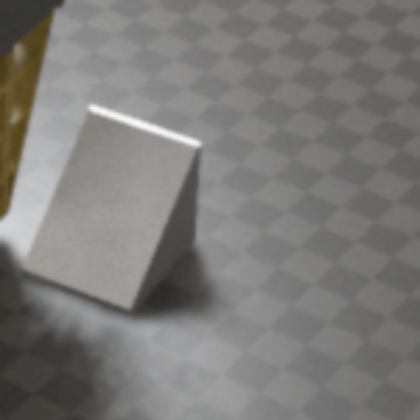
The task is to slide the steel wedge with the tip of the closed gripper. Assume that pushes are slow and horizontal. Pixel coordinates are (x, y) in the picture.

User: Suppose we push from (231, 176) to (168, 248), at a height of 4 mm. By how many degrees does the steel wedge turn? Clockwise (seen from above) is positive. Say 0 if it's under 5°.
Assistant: 46
